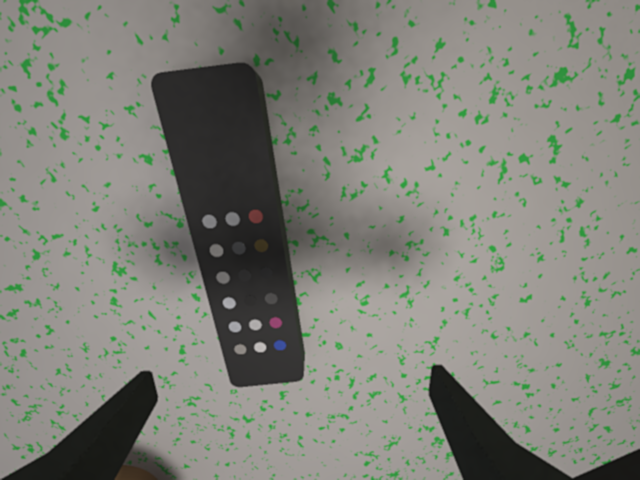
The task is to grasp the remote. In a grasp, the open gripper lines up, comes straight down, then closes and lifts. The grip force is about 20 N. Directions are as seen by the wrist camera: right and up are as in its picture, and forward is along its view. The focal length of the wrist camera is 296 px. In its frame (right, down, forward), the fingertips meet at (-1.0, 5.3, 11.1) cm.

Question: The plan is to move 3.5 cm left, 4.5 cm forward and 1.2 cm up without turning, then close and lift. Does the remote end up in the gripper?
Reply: No.

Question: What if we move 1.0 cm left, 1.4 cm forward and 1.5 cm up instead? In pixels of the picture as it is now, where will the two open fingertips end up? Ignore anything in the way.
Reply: (151, 332) and (394, 327)
